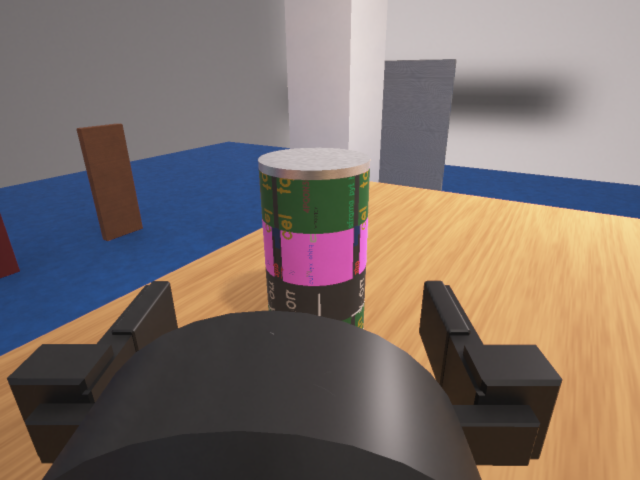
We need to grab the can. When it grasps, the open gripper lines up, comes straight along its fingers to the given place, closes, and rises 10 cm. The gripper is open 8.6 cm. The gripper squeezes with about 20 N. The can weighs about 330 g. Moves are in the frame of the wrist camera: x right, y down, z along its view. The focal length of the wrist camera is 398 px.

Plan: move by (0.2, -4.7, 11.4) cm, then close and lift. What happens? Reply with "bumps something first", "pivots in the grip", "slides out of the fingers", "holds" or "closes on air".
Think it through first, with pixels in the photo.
Open fingertips: (242, 203) and (377, 202)
Their height above the table: 9.2 cm
Way in: clear.
The fingers overlap it by 3.9 cm from their tips.
Width at the pads: 6.5 cm
Once gripped, the pads press on it head-on.
Weight: about 330 g
Center of mass: (315, 251)
The pads can hold that.
Answer: holds

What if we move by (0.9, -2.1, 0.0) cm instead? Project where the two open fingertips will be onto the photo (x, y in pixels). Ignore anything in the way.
(201, 248) and (447, 247)

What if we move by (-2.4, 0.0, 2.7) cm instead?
(141, 296) and (347, 296)

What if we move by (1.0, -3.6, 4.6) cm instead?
(232, 212) and (417, 211)

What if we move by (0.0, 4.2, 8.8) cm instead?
(230, 355) and (381, 355)
